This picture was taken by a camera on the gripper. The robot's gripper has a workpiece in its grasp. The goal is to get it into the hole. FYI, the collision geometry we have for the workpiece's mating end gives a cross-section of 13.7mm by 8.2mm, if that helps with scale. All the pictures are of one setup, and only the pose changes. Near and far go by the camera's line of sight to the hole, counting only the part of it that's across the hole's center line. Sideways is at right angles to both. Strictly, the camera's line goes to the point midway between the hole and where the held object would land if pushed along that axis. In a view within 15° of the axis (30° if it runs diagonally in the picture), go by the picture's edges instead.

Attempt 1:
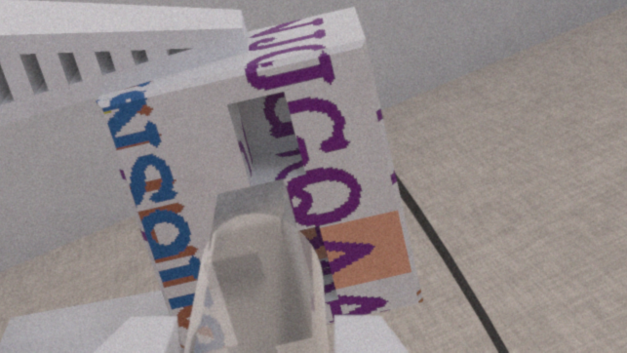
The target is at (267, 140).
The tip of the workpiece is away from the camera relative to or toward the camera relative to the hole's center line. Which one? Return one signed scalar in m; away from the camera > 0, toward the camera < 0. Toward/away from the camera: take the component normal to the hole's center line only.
-0.0001
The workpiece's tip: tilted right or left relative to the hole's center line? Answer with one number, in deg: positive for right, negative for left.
0.4
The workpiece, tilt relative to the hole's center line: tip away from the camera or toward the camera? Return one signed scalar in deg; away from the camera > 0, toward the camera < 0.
0.3

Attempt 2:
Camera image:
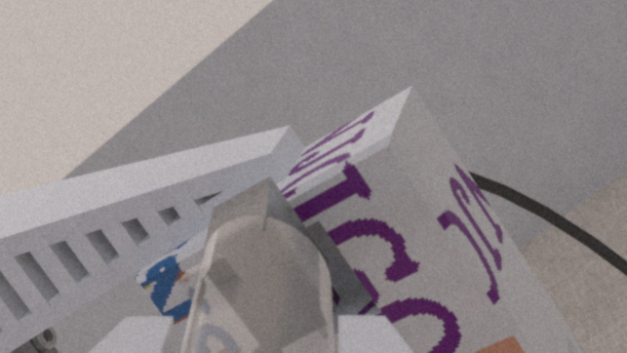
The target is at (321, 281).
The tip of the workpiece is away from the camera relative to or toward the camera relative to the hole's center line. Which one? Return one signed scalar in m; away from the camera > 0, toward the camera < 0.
-0.0048
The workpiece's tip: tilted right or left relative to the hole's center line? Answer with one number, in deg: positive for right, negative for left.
-13.7

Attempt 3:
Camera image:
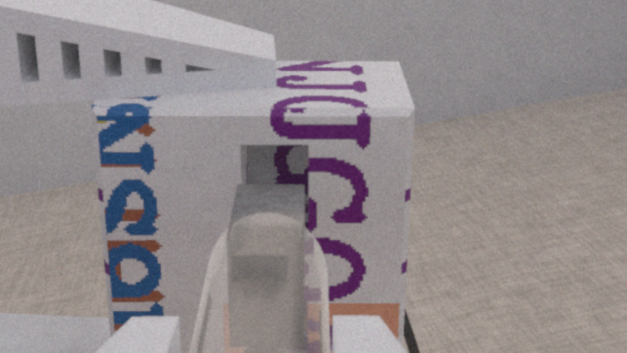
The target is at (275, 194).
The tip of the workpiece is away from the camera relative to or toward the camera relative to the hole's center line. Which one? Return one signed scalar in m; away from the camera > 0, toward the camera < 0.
0.0000
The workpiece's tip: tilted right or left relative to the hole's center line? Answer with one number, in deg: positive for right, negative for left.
0.0
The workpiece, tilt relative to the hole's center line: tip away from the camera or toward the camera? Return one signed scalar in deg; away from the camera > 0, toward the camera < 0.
0.0

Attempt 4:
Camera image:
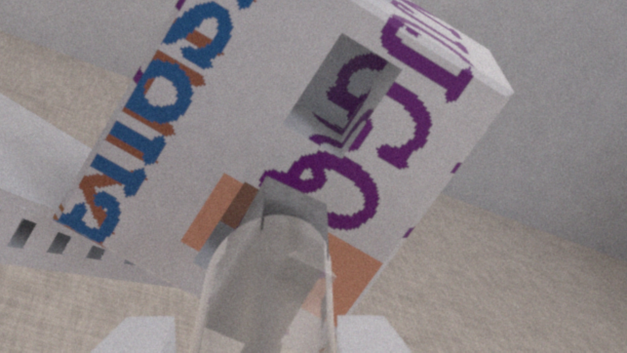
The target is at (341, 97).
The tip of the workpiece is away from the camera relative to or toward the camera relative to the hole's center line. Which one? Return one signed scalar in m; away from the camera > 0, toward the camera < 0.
0.0157
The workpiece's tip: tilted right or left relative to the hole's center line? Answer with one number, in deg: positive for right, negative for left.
-3.0
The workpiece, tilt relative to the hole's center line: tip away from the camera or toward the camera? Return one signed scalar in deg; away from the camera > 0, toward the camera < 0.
-0.8

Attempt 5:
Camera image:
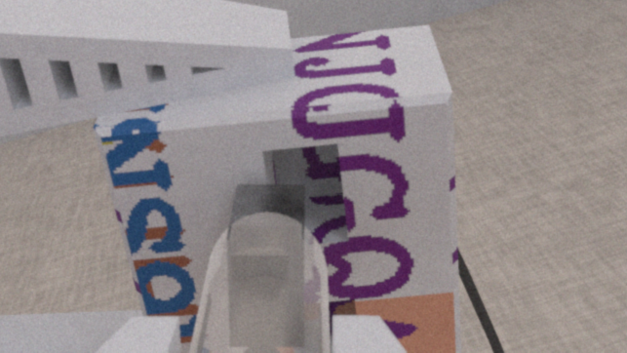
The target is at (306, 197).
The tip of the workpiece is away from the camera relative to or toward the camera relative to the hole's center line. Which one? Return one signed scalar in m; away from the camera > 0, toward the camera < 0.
0.0042
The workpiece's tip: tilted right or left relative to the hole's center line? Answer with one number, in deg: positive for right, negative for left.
0.5
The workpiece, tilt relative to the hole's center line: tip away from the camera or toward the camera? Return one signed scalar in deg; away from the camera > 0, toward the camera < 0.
7.7

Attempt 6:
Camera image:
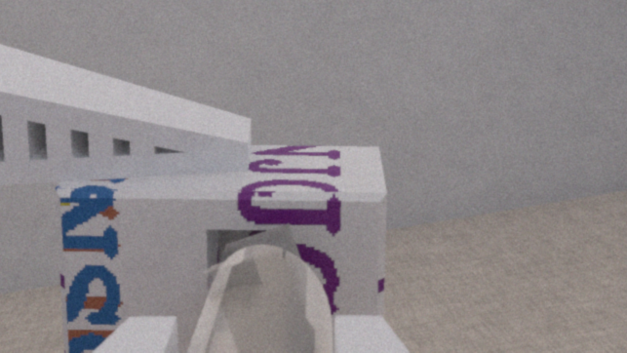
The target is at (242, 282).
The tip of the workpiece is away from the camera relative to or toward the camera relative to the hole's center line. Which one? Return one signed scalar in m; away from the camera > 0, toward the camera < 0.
-0.0028
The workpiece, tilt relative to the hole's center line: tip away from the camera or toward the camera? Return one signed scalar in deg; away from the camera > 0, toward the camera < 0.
6.3

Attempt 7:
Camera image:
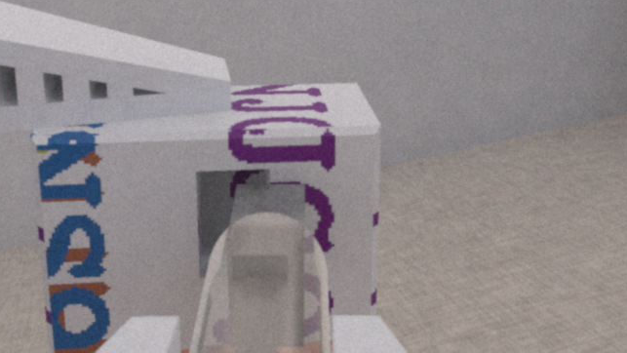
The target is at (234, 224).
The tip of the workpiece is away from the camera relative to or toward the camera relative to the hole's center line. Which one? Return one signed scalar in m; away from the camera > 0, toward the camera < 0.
0.0003
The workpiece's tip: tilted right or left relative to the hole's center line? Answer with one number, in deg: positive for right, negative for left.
5.6
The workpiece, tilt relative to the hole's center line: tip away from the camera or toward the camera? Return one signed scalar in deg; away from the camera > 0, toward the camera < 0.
-3.8

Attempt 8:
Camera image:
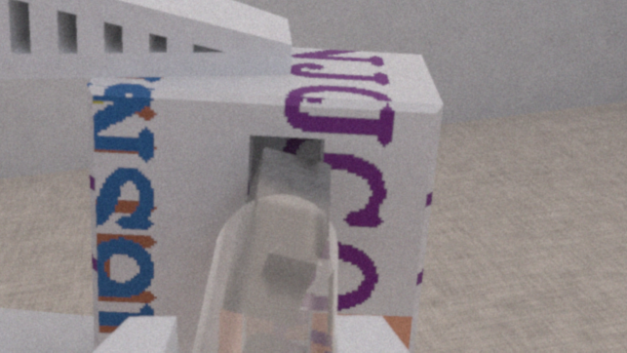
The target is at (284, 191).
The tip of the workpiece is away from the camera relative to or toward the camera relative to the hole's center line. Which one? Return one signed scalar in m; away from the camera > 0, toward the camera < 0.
0.0002
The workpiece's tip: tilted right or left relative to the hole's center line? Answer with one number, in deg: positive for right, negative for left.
1.7
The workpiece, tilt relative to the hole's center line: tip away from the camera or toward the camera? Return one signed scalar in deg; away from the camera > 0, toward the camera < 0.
-9.4
